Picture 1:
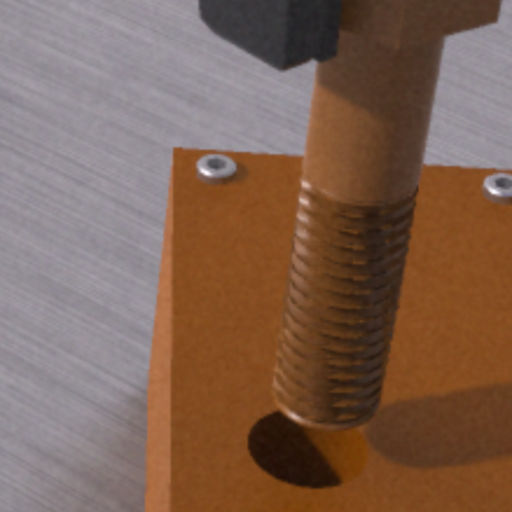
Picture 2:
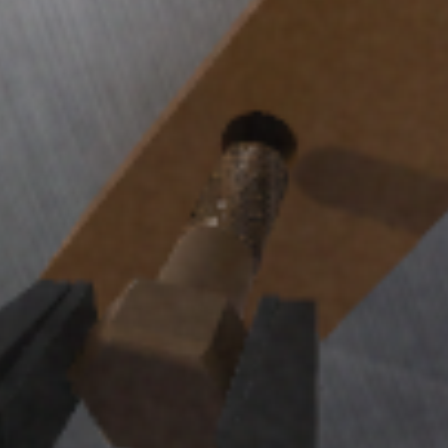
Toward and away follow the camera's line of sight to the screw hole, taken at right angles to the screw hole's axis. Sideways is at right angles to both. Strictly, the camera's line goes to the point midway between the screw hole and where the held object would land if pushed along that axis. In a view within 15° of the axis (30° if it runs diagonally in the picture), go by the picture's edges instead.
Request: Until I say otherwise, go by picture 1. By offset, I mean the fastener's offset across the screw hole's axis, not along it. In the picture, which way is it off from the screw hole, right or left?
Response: right
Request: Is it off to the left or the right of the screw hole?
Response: right
